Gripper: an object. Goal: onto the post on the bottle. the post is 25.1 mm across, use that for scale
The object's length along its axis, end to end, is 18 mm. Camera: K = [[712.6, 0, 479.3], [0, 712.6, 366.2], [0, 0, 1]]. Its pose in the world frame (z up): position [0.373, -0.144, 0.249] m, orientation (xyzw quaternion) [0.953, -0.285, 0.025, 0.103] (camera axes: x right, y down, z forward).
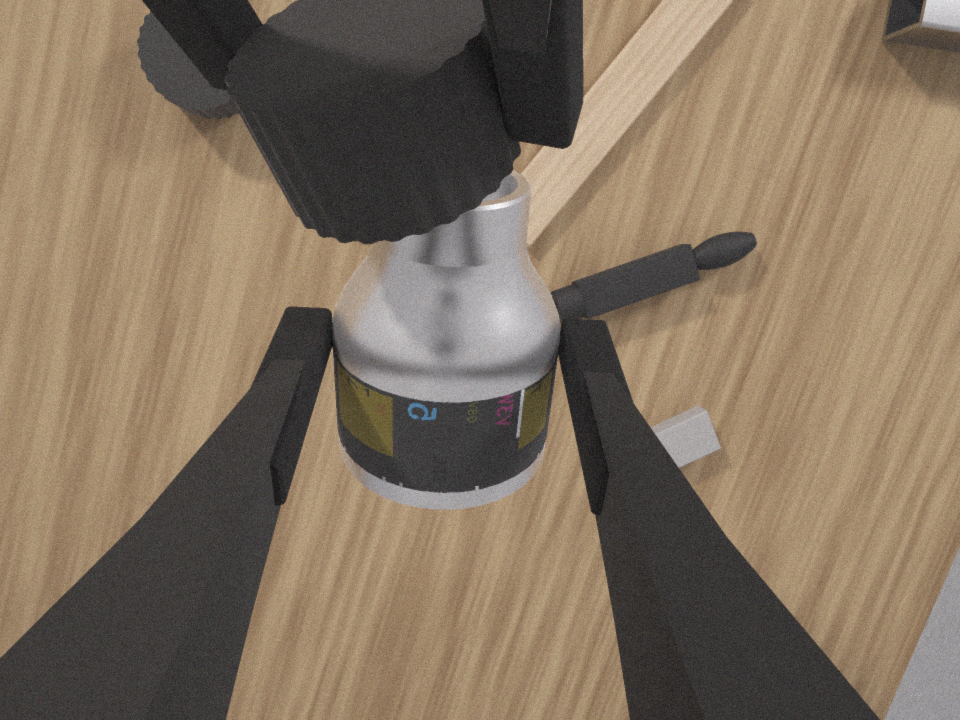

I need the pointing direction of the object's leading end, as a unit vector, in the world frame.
[-0.15, -0.78, -0.61]

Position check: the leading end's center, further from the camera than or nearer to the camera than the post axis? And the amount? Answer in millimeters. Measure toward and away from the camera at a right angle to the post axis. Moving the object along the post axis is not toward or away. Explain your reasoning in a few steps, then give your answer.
Leading end at (404, 160), post at (453, 179)
Gap along the axis ≈ 7.0 mm
Pushed straight on, it lands at (403, 210)
Its miss has a component of 32.4 px nearer to the camera
Scale that way ≈ 2.26 px/mm
Offset = 32.4 / 2.26 = 14.3 mm
Final answer: 14.3 mm nearer

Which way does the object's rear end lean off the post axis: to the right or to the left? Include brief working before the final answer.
Leading end at (404, 160)
10 mm back along its center line: (379, 94)
If it were straight, that would be at (404, 82)
The difference has a component of 23.9 px to the left
At about 7.97 px/mm, that's 23.9 / 7.97 = 3.0 mm
Its rear end leans asin(3.0 / 10) = 17° that way, so its leading end points to the right
Final answer: left

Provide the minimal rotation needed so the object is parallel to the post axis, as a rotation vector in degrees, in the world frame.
[-10, 15, -17]

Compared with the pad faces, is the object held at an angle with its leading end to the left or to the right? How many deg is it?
12° right

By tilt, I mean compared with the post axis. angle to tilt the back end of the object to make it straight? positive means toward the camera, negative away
-18°

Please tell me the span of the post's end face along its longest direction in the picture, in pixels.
152

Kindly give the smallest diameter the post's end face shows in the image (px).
48

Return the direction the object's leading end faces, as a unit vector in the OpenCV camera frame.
[0.23, 0.61, 0.76]
